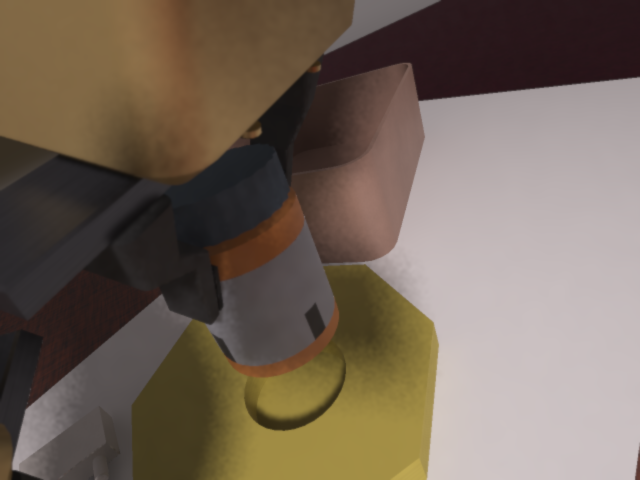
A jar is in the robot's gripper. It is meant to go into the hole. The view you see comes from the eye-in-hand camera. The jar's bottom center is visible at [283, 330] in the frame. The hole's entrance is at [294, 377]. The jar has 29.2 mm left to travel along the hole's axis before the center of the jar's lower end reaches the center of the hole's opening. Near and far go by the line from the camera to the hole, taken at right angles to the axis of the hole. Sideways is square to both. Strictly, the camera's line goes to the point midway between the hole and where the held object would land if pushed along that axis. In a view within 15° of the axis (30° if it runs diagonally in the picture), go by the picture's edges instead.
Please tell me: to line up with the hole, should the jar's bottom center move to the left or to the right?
Left
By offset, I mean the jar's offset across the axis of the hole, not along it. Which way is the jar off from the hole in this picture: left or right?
right
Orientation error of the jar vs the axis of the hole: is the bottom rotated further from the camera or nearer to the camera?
Nearer
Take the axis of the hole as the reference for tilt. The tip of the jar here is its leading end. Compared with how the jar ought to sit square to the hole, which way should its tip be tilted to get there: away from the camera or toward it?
Away from the camera
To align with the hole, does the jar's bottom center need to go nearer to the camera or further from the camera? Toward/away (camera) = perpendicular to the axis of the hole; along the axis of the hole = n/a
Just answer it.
Further
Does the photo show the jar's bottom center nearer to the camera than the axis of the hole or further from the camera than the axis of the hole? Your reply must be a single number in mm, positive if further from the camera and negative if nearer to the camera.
-5.8
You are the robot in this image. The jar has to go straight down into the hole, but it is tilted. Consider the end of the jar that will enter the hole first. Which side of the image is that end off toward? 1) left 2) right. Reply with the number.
1
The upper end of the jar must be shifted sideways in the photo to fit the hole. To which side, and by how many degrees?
Left, 2.5°
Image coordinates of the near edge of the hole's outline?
[316, 418]
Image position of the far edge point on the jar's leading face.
[267, 304]
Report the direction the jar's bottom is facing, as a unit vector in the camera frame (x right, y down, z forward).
[0.30, 0.83, 0.48]
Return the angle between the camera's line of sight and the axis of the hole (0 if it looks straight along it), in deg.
41.7°
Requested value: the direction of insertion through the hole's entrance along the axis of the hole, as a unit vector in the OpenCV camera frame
[0.32, 0.79, 0.52]
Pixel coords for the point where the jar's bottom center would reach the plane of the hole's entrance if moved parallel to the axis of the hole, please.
[310, 379]
